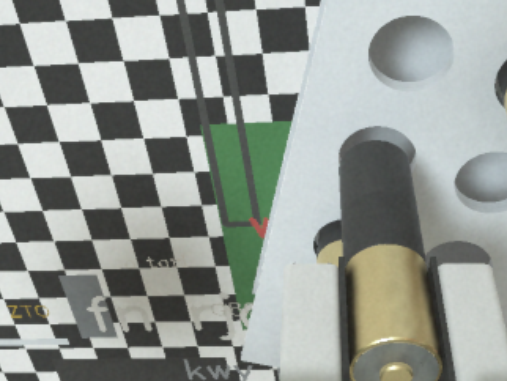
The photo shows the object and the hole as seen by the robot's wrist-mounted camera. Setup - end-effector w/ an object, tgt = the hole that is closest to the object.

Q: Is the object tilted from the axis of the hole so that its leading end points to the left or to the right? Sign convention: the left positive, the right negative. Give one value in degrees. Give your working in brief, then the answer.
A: Leading end at x=374, y=167
50 mm back along its center line: x=395, y=371
If it were straight, that would be at x=374, y=366
The difference has a component of 21.6 px to the right
At about 6.71 px/mm, that's 21.6 / 6.71 = 3.2 mm
Its back end leans asin(3.2 / 50) = 4° that way, so its leading end points to the left
Answer: 4

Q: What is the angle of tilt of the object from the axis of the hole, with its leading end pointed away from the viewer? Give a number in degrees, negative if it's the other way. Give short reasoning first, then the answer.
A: If it were straight, the object would be seen about 36° from end-on
It's seen about 38° from end-on
Its back end leans 38 - 36 = 2° away from the viewer, so its leading end points toward the viewer
Answer: -2

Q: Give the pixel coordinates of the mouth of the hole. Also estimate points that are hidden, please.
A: x=377, y=158

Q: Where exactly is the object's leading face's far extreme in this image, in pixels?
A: x=374, y=195

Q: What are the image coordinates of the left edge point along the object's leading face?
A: x=338, y=169

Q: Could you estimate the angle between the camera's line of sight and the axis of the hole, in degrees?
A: 36

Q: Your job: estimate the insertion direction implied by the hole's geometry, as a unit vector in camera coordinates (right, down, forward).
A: [0.06, -0.58, 0.81]

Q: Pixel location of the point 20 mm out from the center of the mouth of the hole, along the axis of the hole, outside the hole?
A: x=377, y=220

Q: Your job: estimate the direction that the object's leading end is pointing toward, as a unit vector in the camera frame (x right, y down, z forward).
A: [0.00, -0.59, 0.80]

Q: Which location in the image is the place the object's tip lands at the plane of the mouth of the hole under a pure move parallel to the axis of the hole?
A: x=374, y=147

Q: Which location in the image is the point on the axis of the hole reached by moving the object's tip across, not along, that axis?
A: x=377, y=179
